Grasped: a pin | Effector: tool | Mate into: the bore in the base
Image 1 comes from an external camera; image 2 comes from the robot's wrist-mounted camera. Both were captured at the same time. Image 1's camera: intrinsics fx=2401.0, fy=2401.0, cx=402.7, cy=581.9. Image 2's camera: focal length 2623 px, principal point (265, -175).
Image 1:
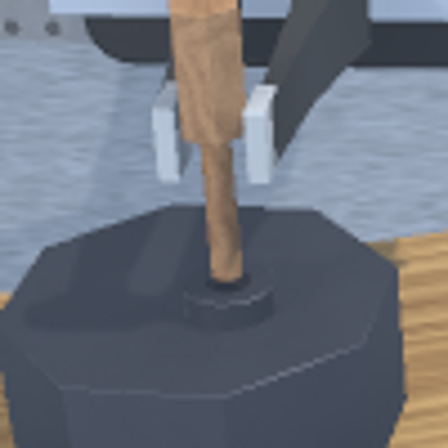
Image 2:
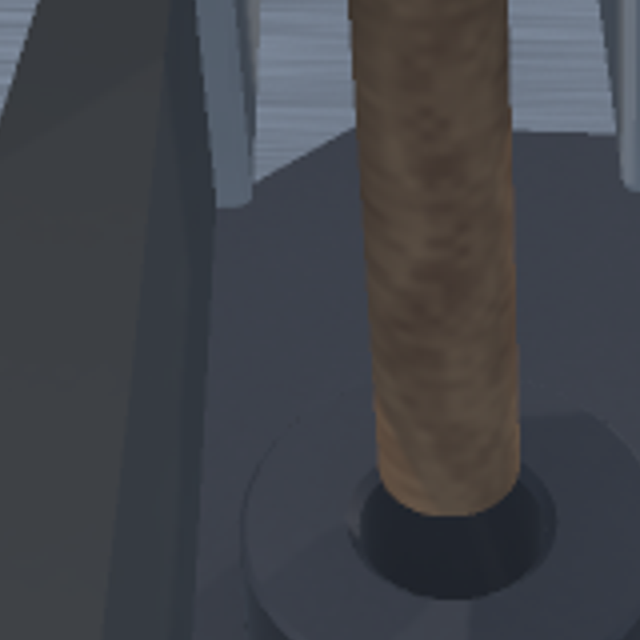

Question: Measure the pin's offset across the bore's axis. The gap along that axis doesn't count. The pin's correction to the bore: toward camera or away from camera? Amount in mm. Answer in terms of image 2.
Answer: Toward camera, 1.1 mm.
